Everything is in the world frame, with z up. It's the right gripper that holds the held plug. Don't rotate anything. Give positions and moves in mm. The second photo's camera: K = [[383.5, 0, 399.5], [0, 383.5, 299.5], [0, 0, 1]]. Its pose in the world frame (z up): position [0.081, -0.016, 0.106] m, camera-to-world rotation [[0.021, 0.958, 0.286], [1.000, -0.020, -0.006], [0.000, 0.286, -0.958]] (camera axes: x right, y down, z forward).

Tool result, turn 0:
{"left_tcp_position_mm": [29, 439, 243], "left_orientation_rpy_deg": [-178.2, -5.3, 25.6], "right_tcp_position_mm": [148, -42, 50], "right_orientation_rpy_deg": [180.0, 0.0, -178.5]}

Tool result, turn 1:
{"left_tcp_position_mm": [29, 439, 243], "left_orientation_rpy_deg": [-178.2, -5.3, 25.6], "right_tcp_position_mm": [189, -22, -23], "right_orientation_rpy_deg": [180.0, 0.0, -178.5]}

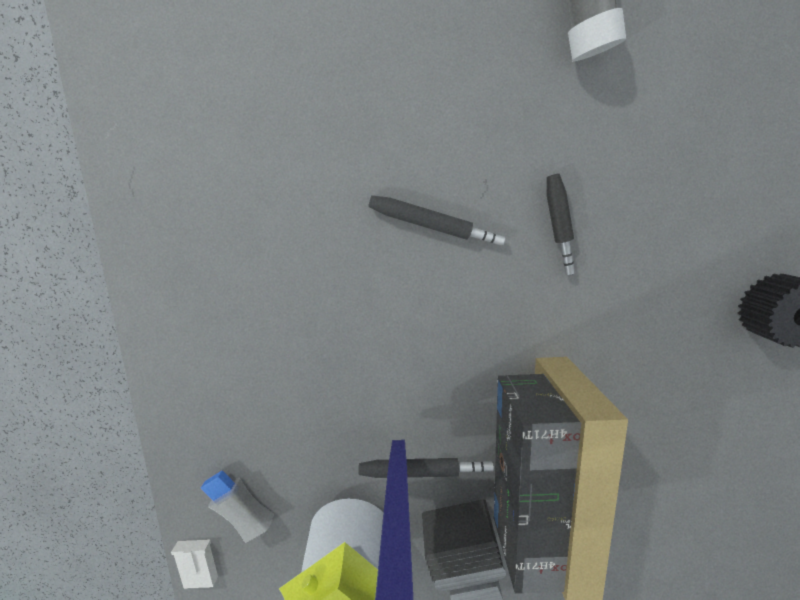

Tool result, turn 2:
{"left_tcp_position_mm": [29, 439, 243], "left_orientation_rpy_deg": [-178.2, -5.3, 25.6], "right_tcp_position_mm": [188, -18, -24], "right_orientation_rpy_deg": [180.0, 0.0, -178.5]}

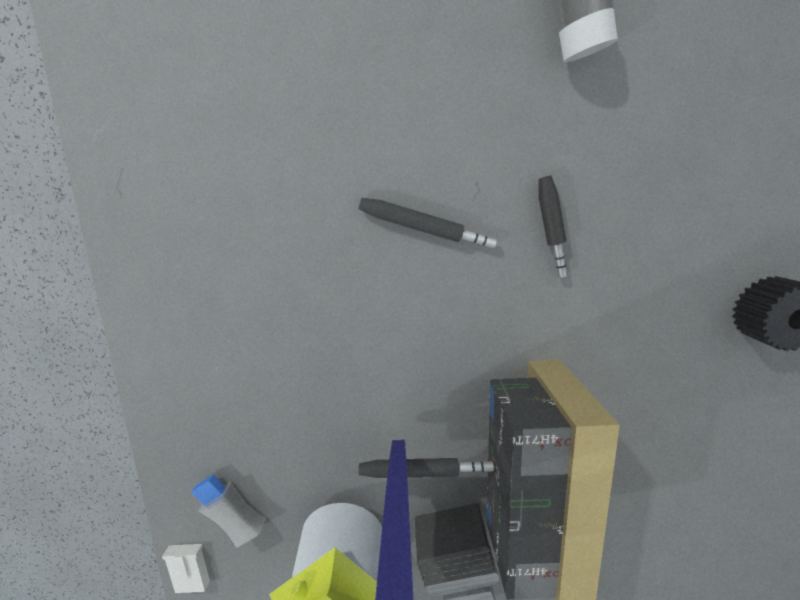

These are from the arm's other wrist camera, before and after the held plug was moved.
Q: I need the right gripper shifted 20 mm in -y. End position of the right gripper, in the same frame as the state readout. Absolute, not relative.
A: [188, -38, -24]
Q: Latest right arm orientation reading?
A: [180.0, 0.0, -178.5]
